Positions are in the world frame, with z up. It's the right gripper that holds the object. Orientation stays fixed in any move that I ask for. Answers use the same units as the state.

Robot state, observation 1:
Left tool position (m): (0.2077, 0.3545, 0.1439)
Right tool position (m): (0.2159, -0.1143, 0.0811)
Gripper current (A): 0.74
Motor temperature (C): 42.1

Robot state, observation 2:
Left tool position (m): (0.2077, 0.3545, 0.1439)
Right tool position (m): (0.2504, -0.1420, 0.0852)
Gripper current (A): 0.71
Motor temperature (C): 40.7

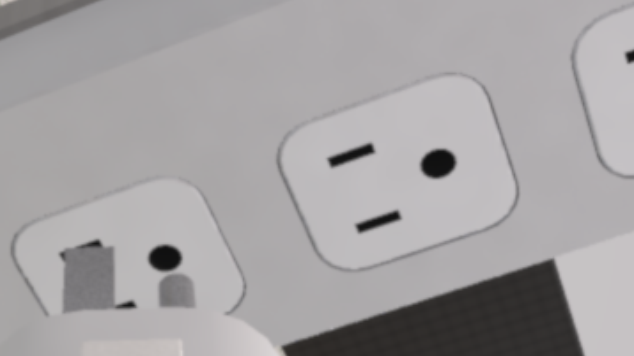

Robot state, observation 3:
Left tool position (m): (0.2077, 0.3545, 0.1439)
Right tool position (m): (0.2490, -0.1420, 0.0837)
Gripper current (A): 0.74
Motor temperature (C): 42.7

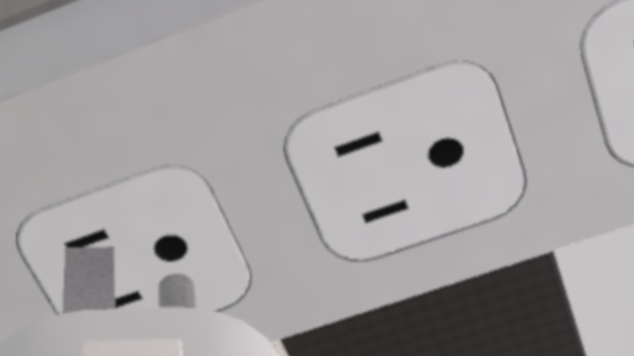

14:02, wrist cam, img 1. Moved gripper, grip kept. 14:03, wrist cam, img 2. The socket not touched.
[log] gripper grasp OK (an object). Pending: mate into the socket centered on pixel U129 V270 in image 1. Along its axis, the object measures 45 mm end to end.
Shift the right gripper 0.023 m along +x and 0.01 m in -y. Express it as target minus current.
(0.0230, -0.0100, 0.0000)
